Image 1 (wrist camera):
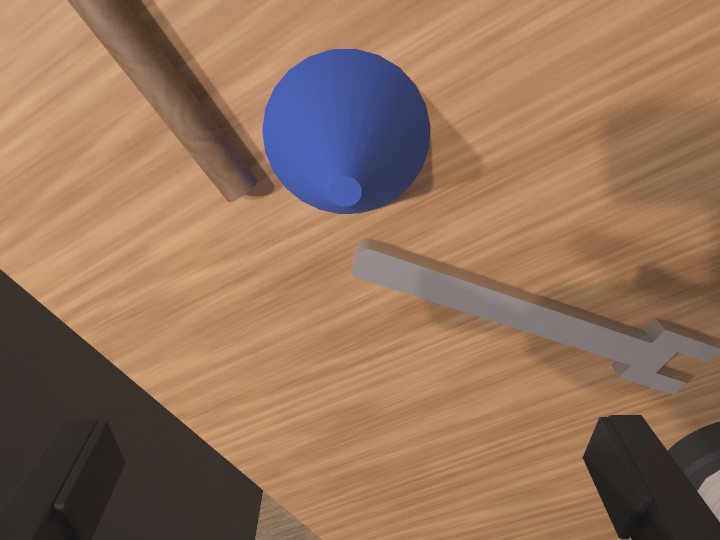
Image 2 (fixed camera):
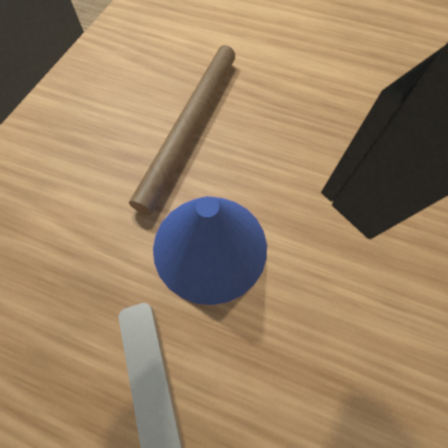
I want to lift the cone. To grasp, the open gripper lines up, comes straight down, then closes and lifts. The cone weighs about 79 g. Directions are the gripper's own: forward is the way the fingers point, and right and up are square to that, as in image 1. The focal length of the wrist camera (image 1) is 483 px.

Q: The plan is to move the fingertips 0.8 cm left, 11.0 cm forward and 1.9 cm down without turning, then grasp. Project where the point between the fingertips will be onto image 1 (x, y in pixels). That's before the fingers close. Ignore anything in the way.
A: (333, 238)

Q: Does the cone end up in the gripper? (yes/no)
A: no

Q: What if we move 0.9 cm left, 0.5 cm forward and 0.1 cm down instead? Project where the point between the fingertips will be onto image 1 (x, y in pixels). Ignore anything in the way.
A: (309, 423)

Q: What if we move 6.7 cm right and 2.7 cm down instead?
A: (654, 513)
